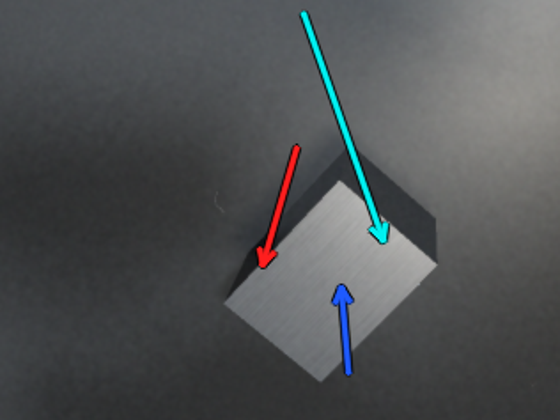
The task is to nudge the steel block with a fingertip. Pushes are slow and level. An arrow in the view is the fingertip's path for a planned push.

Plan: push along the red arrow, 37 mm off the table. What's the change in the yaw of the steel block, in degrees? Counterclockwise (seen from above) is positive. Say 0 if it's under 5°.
12
